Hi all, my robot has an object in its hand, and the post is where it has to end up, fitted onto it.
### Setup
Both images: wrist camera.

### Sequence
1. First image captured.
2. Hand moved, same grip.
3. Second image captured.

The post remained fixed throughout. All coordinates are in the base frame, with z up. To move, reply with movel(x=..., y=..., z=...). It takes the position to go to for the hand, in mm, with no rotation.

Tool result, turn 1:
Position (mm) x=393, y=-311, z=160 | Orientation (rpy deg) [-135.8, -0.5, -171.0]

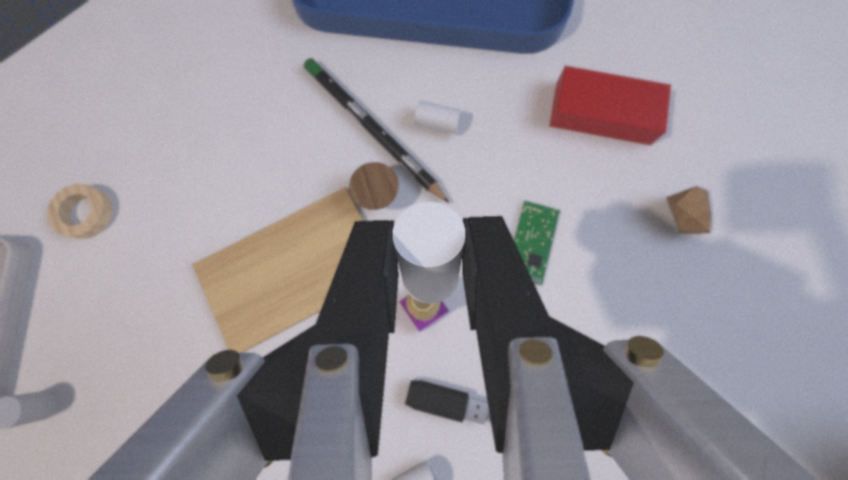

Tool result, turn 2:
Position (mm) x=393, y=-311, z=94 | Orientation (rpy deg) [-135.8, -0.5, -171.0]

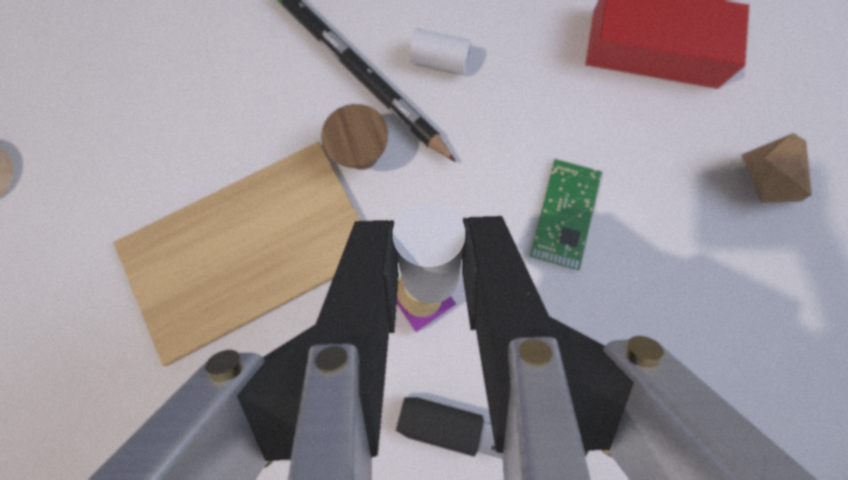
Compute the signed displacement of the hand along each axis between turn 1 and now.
x=0, y=0, z=-66
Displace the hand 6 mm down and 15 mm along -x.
movel(x=378, y=-311, z=88)
